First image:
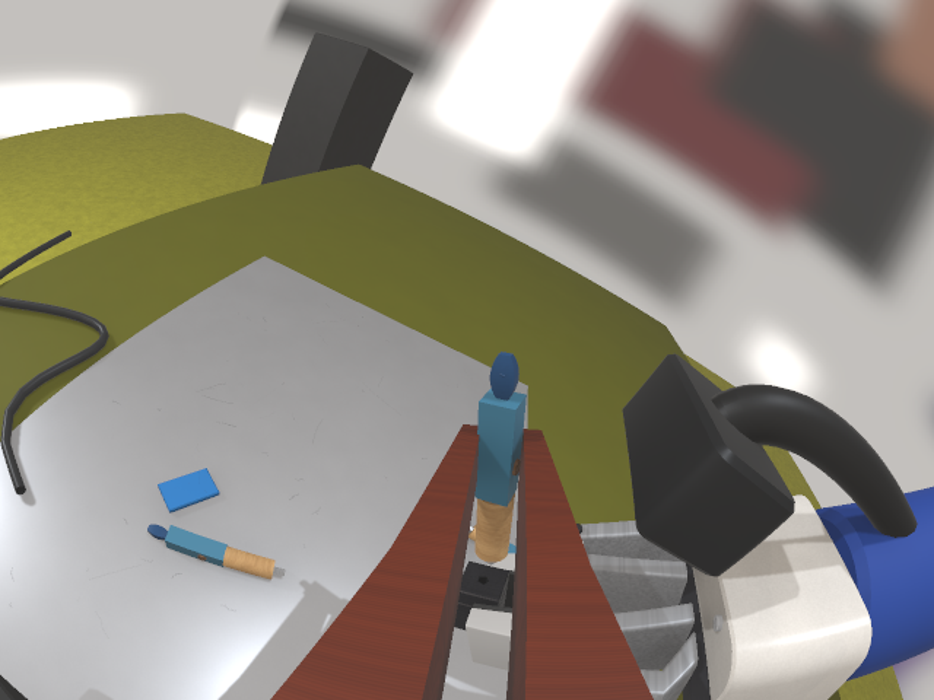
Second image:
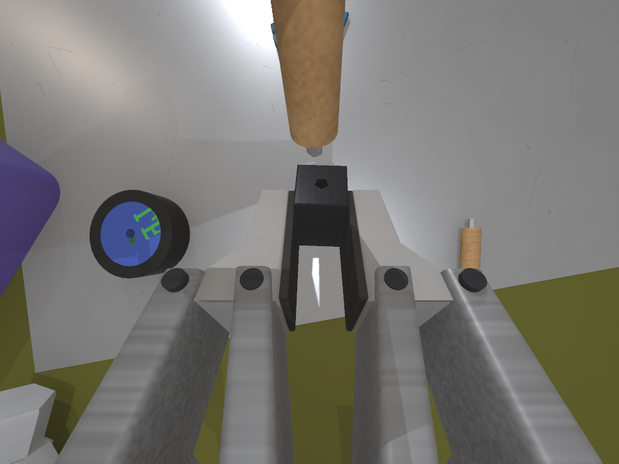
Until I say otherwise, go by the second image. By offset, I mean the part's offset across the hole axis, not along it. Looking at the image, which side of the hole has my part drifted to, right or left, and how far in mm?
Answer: Left, 1.7 mm

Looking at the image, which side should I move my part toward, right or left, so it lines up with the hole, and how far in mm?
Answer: Right, 1.7 mm

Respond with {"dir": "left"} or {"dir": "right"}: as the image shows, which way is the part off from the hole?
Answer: {"dir": "left"}

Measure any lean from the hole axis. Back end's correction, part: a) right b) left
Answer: a

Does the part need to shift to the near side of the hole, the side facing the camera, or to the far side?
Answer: far
